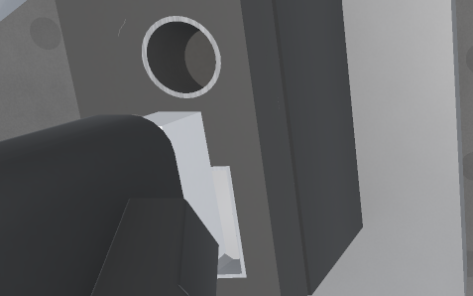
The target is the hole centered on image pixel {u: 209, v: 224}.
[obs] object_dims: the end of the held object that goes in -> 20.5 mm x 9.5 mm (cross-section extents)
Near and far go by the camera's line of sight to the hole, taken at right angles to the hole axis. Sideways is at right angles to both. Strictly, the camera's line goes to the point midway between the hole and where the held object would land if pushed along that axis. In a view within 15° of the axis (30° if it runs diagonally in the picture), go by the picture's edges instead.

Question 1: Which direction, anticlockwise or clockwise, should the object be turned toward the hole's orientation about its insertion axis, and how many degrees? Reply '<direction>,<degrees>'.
anticlockwise,2.1
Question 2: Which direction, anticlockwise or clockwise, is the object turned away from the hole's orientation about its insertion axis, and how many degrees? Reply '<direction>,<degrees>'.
clockwise,2.1
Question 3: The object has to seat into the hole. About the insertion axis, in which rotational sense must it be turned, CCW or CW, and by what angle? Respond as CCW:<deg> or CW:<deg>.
CCW:2.1
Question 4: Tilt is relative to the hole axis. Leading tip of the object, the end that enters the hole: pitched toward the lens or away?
Toward the lens
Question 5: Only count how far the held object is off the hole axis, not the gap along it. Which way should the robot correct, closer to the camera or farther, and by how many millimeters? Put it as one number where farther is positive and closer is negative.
+15.0 mm
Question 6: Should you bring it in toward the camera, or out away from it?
Out away from it
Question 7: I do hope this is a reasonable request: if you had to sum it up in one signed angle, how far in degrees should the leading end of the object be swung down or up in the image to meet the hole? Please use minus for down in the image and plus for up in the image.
-5.2°
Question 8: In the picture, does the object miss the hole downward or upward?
It misses upward in the picture.
